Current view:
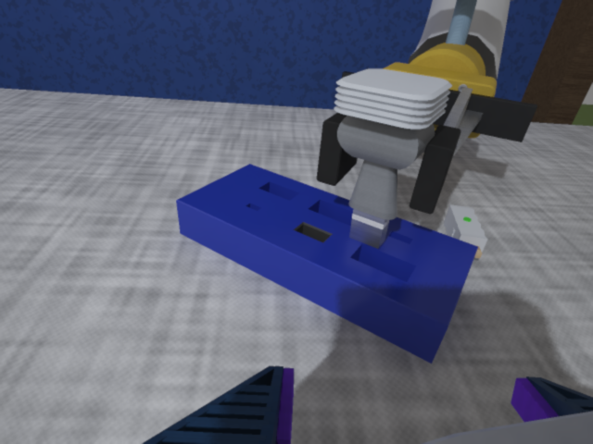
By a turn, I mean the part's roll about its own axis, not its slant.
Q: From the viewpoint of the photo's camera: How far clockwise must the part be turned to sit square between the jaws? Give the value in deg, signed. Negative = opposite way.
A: -7

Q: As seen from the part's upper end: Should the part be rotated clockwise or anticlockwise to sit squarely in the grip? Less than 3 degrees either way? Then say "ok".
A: anticlockwise

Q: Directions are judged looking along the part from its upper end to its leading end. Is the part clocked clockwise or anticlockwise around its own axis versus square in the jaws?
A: clockwise
